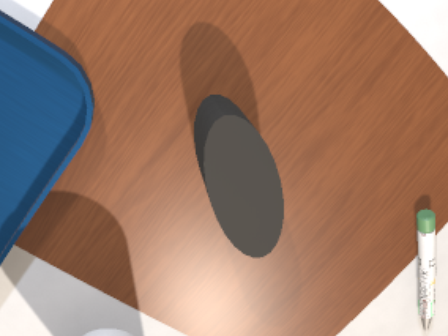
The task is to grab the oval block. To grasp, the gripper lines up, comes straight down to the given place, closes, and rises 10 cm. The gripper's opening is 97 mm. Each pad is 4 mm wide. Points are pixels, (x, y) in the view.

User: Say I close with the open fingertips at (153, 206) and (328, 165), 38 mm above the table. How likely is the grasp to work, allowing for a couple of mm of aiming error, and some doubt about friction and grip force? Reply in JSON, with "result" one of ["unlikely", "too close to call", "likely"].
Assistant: {"result": "likely"}
